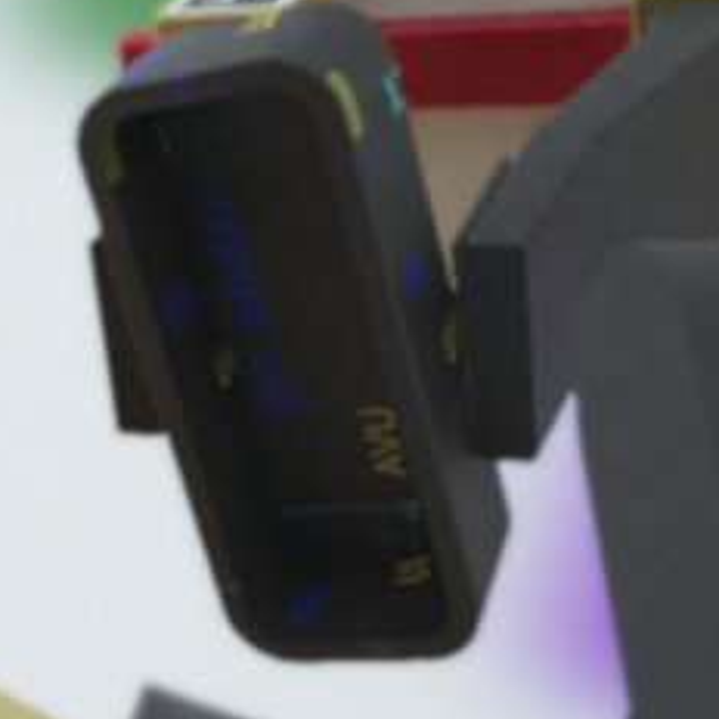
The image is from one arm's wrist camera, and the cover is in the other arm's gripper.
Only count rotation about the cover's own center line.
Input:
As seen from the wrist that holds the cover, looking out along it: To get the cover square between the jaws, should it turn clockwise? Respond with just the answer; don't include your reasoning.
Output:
no
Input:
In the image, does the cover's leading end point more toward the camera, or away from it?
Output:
toward
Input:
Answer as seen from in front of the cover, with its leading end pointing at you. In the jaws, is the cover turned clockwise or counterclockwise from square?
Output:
counterclockwise
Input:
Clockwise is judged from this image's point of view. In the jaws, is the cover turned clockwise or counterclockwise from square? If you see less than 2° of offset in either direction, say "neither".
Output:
counterclockwise
